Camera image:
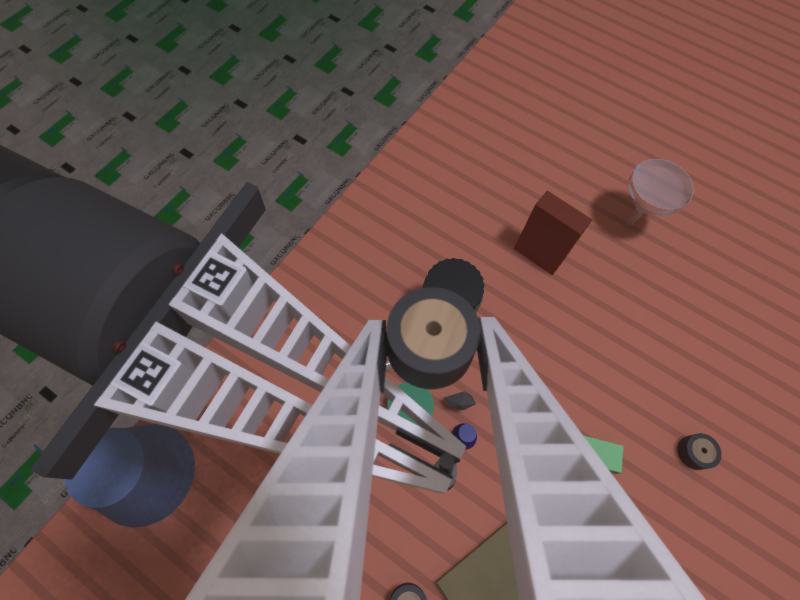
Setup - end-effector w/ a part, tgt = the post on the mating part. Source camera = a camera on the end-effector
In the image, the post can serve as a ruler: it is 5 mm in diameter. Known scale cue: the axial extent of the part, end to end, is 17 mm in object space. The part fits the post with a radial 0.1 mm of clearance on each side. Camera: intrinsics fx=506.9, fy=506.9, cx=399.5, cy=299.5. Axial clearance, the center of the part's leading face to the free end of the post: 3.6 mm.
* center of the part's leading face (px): (429, 348)
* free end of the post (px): (447, 460)
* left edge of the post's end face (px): (439, 460)
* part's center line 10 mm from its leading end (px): (432, 337)
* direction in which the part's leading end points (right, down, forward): [-0.03, 0.46, 0.89]
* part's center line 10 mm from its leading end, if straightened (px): (429, 338)
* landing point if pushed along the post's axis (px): (429, 351)

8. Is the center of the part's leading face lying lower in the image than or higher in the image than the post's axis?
higher

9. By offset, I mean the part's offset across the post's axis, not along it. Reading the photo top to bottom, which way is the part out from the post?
Toward the top

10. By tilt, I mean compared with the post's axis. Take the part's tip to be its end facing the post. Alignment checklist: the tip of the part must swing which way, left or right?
right

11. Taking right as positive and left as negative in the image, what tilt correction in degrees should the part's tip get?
5°
